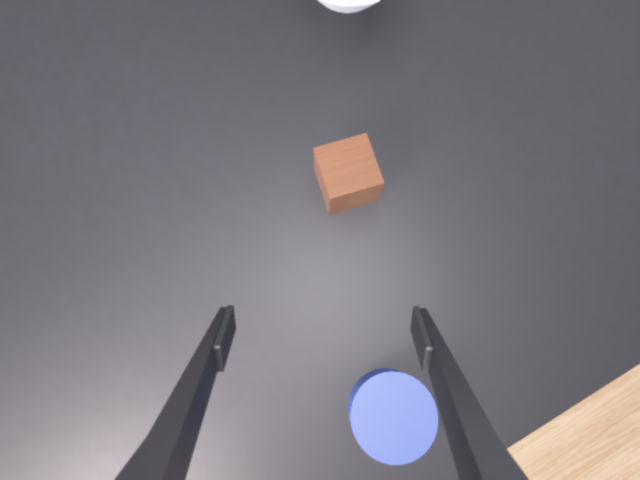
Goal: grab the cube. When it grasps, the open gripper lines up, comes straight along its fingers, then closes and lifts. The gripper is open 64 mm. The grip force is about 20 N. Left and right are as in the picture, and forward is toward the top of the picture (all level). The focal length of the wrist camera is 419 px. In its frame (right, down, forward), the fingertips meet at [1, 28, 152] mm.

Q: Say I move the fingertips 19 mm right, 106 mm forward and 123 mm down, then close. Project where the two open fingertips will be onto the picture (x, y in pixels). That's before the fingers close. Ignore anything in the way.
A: [305, 172] and [395, 173]

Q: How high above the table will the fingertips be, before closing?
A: 30 mm

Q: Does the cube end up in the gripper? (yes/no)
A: yes

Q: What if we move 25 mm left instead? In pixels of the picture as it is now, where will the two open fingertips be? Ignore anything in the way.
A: [167, 316] and [342, 317]

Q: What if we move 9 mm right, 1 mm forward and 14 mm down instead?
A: [264, 314] and [425, 315]

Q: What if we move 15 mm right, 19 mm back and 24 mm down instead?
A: [281, 367] and [437, 368]

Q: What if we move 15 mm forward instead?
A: [237, 276] and [409, 277]

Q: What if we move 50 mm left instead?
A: [99, 316] and [274, 317]

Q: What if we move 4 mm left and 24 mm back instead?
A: [219, 384] and [402, 386]

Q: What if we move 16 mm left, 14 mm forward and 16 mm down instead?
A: [206, 284] and [362, 285]

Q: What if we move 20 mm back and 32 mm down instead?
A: [248, 368] and [398, 369]
